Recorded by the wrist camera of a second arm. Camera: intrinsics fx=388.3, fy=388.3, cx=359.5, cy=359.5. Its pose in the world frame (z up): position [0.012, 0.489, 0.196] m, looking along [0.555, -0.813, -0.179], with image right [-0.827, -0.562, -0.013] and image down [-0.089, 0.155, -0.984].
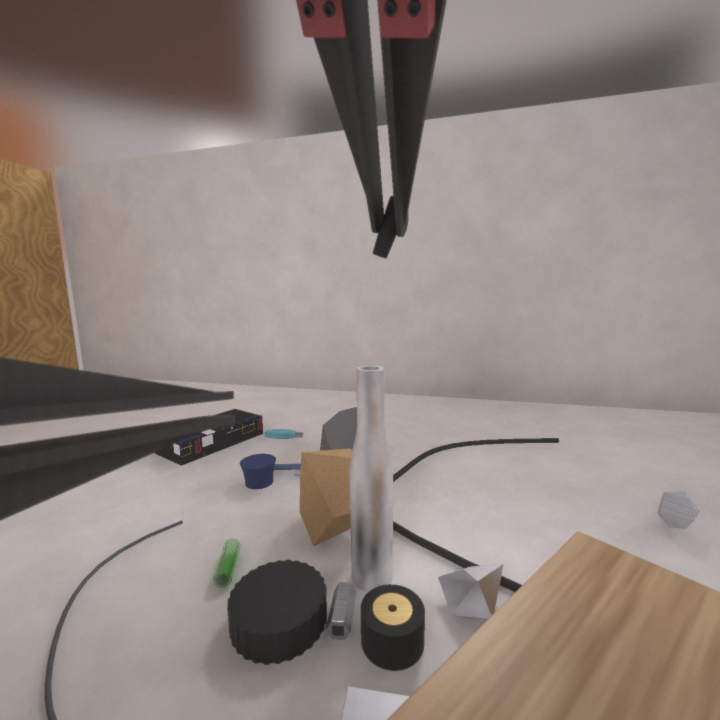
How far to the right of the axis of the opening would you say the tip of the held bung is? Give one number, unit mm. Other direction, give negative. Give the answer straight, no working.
6.1
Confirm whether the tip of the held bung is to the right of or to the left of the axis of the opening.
right
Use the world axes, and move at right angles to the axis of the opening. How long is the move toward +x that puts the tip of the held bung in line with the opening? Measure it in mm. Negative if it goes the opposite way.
5.3
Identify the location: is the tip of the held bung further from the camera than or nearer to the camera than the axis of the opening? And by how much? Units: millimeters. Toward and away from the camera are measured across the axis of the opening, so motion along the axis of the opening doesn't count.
Can't tell exactly from this view: probably between 11.0 mm nearer and 3.0 mm further. I'd look again from closer, or from another side.
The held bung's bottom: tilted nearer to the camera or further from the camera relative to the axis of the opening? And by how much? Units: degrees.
nearer, 4°
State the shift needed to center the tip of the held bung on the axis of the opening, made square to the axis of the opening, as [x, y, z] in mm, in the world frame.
[5.3, 3.2, 0.0]
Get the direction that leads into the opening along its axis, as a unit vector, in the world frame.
[0.00, 0.00, -1.00]
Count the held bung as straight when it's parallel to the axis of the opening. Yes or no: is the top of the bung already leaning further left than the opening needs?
no
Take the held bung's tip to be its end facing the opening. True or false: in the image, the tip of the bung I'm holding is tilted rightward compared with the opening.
False
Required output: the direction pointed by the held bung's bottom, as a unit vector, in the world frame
[0.26, 0.24, -0.94]
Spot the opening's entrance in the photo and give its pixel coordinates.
[370, 368]
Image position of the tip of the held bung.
[379, 255]
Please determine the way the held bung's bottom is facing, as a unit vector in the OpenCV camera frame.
[-0.34, 0.93, 0.12]
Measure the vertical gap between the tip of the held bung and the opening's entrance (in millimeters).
68.1 mm
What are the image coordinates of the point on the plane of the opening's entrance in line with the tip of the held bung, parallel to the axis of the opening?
[380, 368]
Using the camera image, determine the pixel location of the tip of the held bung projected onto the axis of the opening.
[369, 255]
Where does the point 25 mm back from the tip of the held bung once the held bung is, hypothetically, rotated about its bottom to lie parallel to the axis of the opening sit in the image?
[379, 211]
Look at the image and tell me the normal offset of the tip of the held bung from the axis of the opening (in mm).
6.1 mm
